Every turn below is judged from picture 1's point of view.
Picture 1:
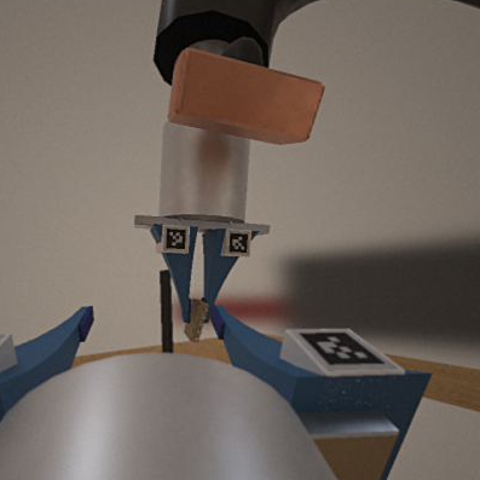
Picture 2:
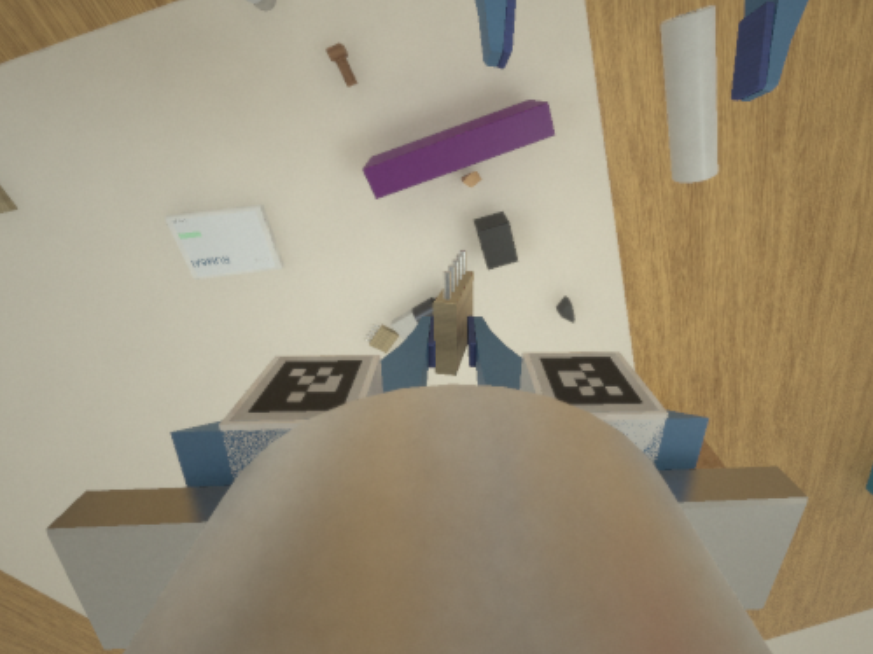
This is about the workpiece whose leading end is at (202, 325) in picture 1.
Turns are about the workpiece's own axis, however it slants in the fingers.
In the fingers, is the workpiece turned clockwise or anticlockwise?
Clockwise
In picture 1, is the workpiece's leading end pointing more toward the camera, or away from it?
Toward
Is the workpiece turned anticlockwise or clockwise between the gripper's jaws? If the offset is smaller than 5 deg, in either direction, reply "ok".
Clockwise
